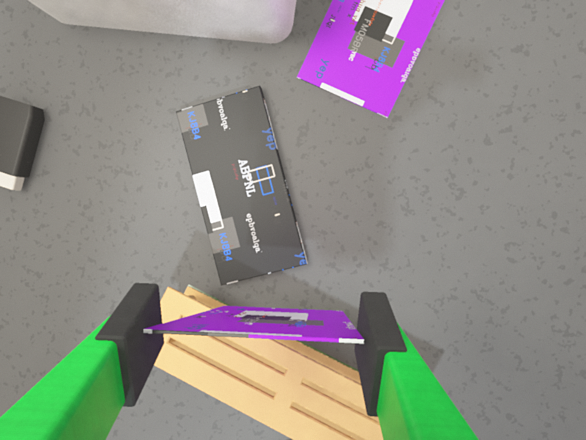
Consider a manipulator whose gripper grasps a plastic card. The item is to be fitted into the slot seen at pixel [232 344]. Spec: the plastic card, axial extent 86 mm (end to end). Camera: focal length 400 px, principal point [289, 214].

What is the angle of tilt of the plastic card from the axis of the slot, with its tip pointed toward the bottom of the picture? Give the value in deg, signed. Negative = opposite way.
-1
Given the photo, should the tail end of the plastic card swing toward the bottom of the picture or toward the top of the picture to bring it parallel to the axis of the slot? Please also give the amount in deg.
up, 1°
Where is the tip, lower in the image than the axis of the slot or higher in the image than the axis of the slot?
higher
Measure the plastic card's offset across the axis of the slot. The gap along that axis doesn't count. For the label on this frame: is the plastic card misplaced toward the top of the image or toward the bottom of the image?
Top
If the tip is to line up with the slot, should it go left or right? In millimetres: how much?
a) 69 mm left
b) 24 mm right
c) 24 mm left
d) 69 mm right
c
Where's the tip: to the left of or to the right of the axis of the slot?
right
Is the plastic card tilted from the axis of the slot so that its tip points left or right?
right
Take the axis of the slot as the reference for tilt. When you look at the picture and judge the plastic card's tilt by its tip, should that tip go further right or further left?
The tip should go further left.
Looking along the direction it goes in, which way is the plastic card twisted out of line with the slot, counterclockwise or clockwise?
It's twisted 24° counterclockwise out of line.
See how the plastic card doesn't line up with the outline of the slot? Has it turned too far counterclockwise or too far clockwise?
counterclockwise
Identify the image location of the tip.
[282, 309]
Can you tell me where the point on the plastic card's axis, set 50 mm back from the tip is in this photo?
[269, 320]
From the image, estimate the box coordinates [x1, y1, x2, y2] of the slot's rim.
[178, 315, 286, 374]
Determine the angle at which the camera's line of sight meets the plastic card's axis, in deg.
7°
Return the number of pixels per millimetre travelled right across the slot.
2.1
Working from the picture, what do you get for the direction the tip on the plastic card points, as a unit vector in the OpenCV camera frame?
[0.07, 0.16, 0.99]
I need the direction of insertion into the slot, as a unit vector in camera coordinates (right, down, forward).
[0.03, 0.17, 0.98]
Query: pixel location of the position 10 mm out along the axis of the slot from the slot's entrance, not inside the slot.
[228, 347]
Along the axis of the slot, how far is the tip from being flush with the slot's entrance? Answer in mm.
Can't tell exactly when looking along the axis: about 5 to 26 mm. A look from the side would help.
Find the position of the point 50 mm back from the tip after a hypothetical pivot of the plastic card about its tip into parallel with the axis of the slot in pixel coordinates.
[275, 318]
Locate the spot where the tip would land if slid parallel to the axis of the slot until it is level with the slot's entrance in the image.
[283, 308]
